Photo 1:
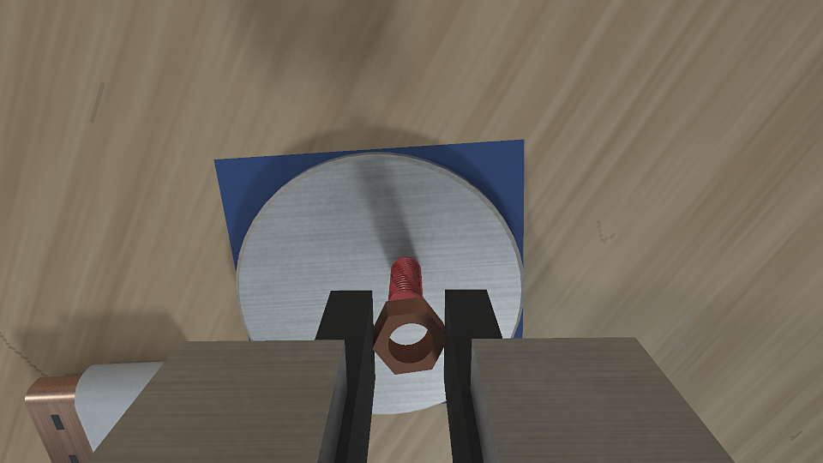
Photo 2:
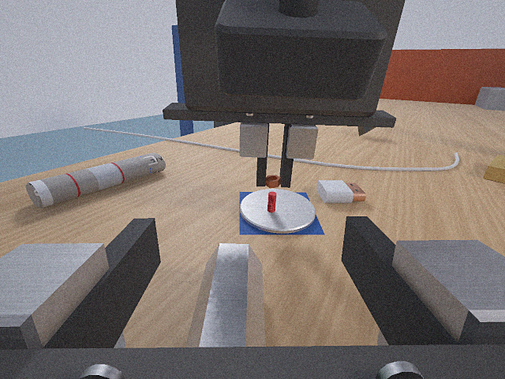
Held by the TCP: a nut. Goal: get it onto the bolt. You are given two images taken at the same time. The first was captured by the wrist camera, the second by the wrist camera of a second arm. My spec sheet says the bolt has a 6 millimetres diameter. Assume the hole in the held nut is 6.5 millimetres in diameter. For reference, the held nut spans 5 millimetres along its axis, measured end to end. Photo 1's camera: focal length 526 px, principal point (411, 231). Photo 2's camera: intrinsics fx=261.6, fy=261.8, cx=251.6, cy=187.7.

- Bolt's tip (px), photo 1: (405, 306)
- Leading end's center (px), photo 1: (407, 326)
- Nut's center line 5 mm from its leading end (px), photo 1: (410, 343)
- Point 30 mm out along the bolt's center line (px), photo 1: (404, 433)
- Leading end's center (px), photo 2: (272, 184)
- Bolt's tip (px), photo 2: (272, 193)
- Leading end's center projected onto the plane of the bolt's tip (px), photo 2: (272, 193)
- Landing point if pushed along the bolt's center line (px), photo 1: (407, 303)
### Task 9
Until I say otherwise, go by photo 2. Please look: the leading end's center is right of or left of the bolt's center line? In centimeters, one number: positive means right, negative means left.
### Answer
-0.02
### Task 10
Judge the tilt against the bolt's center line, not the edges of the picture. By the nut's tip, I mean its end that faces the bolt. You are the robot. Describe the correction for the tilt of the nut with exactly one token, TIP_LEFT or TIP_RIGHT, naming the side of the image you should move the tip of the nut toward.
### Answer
TIP_LEFT
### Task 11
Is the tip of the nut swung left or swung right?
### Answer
It's swung right.
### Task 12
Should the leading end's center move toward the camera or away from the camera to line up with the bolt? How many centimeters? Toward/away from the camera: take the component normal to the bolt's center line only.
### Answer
Away, 0.05 cm
